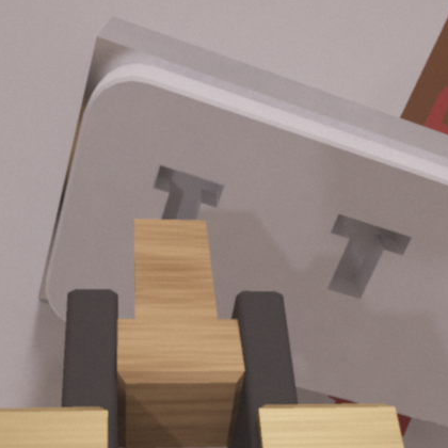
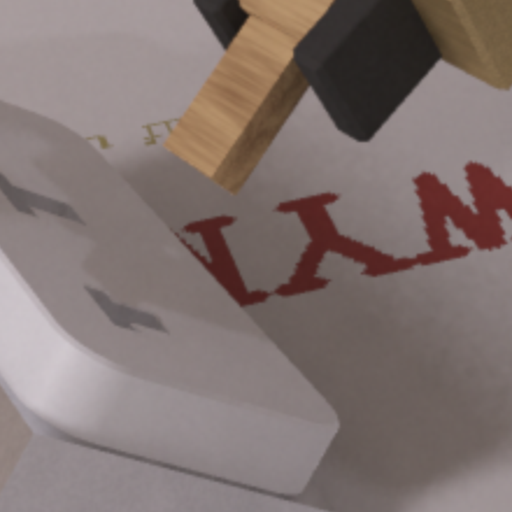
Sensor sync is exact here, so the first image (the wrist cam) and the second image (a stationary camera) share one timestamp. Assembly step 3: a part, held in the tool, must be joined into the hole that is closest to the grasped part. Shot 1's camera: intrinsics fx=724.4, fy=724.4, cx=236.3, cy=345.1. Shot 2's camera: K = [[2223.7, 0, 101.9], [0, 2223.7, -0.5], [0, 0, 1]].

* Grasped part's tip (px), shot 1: (168,247)
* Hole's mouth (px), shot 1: (182,206)
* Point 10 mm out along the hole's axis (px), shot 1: (181,226)
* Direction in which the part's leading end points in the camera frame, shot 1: [-0.10, -0.72, 0.69]
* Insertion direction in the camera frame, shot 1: [-0.04, -0.52, 0.85]
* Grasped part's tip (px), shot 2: (206,175)
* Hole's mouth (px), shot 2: (131,313)
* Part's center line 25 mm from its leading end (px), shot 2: (301,33)
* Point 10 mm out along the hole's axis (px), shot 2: (162,256)
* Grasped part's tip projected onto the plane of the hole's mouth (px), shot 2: (127,317)
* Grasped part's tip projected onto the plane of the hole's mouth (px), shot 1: (174,194)
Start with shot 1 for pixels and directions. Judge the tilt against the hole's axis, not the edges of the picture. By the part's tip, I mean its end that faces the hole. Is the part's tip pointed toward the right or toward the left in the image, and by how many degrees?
Toward the left, 6°
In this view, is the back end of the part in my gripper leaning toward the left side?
No
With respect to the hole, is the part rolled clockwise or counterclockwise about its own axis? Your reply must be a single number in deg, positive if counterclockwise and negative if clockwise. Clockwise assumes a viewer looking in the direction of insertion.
14
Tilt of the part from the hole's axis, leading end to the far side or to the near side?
Near side
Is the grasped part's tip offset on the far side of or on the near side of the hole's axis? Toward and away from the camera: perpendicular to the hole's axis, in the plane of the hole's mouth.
Near side
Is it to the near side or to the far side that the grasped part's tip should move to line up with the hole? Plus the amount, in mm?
Far side, 2.2 mm
